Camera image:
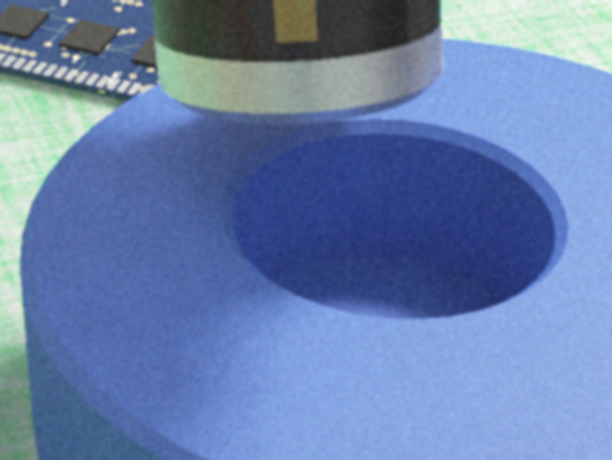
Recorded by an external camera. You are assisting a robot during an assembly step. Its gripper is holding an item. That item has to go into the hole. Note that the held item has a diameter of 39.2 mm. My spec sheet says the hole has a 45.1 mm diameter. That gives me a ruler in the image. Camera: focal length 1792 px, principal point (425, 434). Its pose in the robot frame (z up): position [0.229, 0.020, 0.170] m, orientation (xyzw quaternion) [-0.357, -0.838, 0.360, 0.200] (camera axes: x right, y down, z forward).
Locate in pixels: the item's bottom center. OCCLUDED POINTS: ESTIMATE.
(302, 87)

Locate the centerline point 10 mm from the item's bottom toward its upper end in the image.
(298, 14)

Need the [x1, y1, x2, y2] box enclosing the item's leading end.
[176, 54, 429, 123]

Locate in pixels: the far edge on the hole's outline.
(397, 125)

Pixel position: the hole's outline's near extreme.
(393, 311)

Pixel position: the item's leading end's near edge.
(293, 123)

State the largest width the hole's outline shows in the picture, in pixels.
325

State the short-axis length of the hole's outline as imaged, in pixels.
185

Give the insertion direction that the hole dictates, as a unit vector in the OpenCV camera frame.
[-0.08, 0.75, 0.66]

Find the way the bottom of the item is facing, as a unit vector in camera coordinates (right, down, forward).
[0.04, 0.90, 0.44]

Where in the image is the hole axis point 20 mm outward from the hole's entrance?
(406, 85)

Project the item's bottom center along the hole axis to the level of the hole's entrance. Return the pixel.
(300, 159)

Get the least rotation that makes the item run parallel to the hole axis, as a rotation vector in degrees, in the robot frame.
[-15, 7, 0]

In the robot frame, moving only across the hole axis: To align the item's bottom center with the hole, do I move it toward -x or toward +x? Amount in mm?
0.5 mm -x

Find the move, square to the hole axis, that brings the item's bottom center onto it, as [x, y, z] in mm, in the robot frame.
[-0.5, 18.1, 0.0]

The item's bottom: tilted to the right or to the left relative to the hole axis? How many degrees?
6° right

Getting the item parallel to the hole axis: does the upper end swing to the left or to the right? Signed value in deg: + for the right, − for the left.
6

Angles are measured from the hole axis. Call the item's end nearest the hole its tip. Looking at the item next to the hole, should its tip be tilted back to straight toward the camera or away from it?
Its tip should be tilted back away from the camera.

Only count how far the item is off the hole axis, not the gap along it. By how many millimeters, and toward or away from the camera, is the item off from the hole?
11.6 mm away from the camera.
